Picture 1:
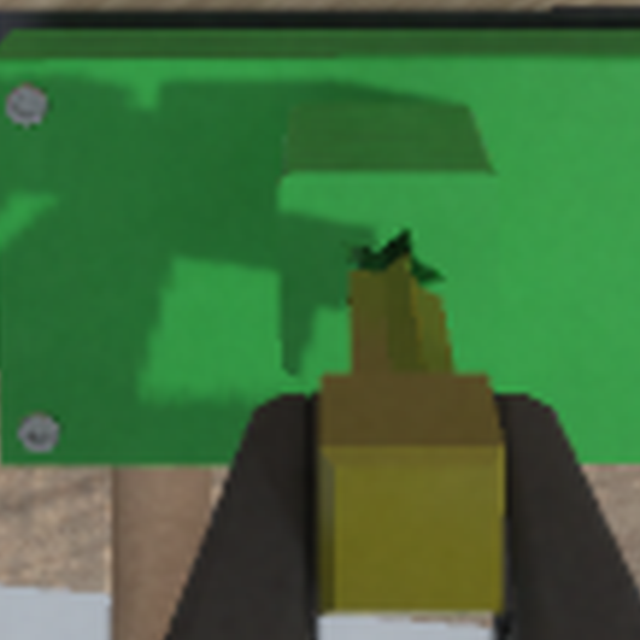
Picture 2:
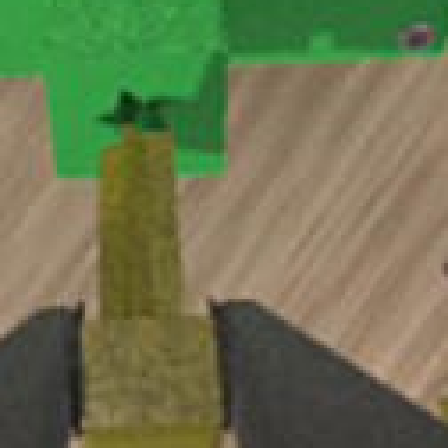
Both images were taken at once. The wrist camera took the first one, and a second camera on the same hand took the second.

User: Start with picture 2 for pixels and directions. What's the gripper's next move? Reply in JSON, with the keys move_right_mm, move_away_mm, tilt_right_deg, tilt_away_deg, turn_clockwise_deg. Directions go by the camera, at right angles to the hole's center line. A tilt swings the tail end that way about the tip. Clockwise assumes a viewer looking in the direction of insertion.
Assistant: {"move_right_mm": 0.0, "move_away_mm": 0.1, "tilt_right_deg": 0, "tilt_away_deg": 0, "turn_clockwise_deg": 0}
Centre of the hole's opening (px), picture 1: (389, 276)
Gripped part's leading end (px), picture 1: (391, 296)
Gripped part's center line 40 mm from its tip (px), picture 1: (411, 526)
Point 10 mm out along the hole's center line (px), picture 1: (393, 317)
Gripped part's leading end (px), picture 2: (138, 147)
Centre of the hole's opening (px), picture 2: (137, 119)
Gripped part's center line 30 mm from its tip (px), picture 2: (148, 360)
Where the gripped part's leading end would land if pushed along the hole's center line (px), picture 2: (137, 118)
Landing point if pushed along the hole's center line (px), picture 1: (389, 277)
